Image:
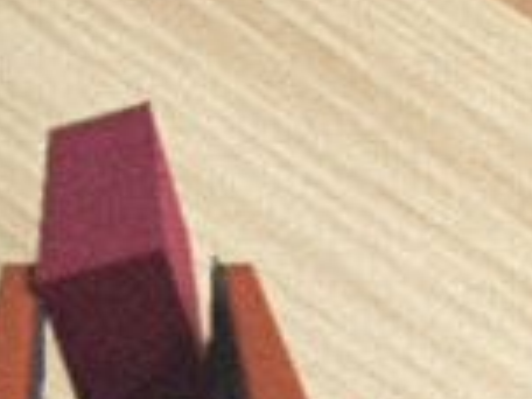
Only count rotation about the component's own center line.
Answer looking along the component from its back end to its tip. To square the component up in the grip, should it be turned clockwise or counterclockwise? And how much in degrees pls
17° clockwise
